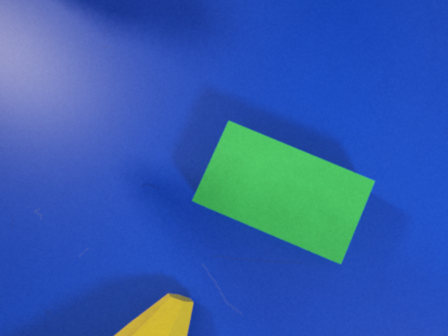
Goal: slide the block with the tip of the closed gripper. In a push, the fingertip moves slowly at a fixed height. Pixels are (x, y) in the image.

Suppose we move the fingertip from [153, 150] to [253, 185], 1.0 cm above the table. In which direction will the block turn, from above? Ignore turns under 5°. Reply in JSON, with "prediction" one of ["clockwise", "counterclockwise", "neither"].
{"prediction": "neither"}

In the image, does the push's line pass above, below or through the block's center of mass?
Through it

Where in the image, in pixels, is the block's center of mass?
[285, 194]

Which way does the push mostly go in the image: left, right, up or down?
right
